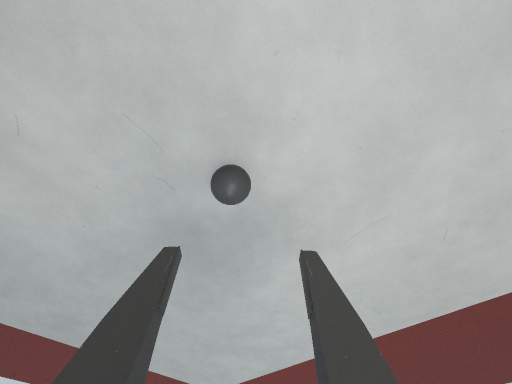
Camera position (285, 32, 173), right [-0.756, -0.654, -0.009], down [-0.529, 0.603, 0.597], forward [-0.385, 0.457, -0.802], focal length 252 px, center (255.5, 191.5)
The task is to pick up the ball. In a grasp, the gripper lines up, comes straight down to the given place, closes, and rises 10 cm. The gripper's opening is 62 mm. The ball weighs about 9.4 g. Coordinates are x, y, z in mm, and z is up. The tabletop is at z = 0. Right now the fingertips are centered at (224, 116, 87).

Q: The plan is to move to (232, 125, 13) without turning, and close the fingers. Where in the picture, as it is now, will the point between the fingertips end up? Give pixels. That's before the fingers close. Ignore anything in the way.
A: (230, 177)

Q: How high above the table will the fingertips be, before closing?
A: 13 mm

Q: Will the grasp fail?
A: No.

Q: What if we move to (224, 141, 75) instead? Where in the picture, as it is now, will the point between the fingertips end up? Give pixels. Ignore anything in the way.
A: (216, 256)

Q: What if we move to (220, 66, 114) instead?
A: (335, 248)

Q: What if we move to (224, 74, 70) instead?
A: (295, 184)

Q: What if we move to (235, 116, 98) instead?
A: (219, 261)

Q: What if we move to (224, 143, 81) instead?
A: (212, 267)

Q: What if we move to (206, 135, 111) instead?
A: (242, 325)

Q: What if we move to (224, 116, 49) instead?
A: (244, 206)

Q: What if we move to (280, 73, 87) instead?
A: (193, 125)
